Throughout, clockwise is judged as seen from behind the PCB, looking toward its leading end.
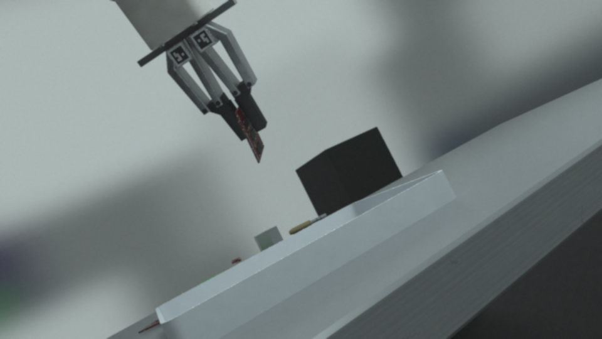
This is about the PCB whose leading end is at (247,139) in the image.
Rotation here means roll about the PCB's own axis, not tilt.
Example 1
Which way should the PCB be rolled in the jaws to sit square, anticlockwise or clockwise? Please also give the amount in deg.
clockwise, 10 deg

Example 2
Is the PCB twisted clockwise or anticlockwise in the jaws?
anticlockwise

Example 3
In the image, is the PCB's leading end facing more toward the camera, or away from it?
toward
